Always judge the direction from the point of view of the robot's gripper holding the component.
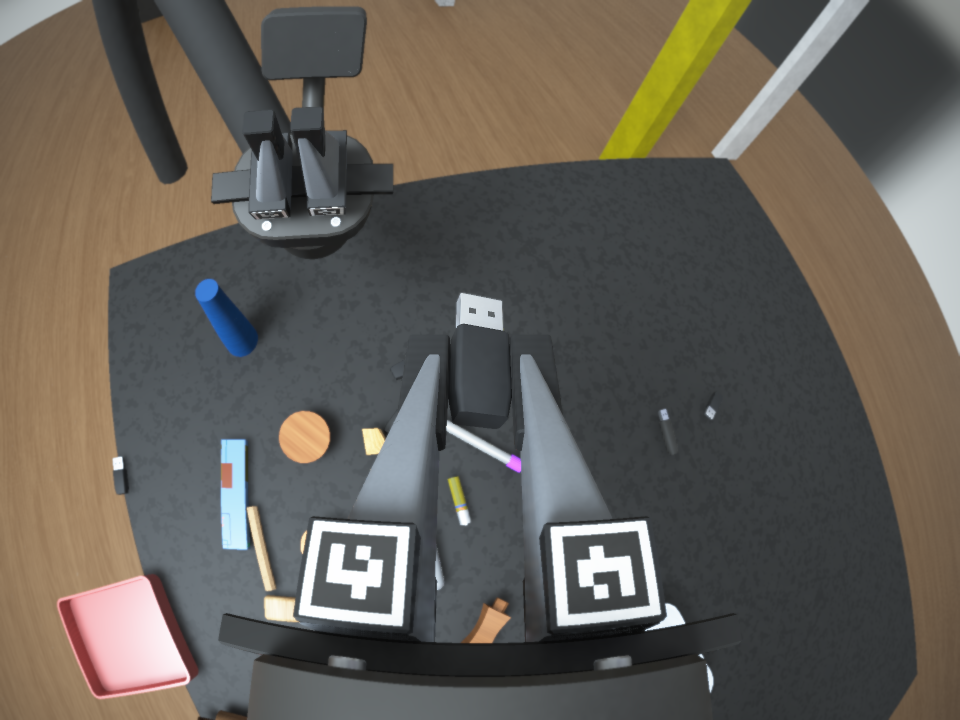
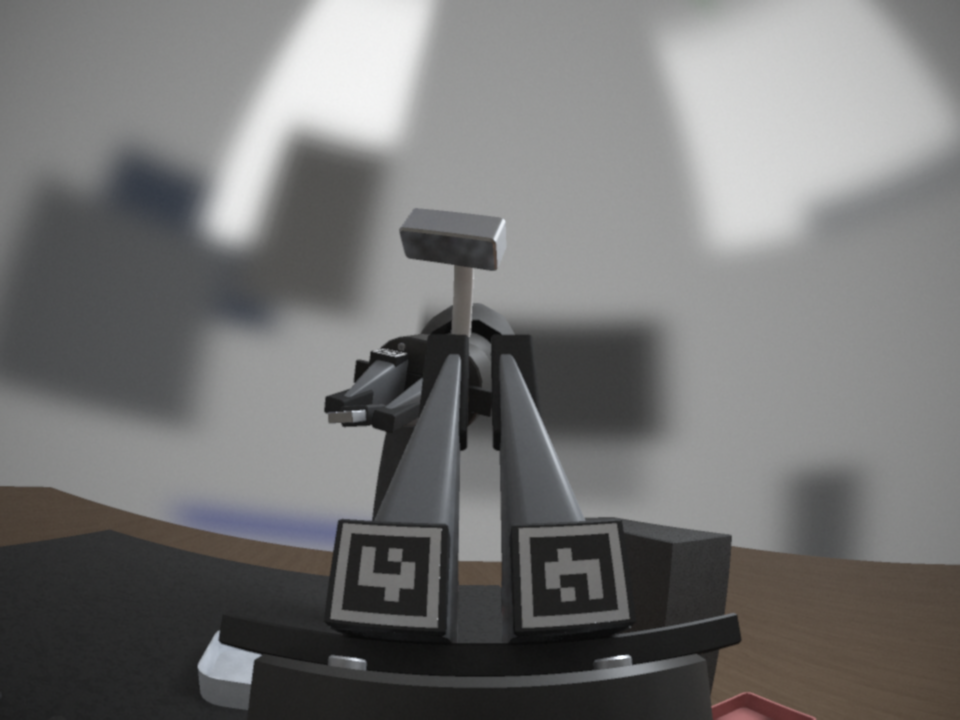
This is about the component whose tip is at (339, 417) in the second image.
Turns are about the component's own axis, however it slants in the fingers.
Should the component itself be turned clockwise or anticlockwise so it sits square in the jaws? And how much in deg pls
17° anticlockwise
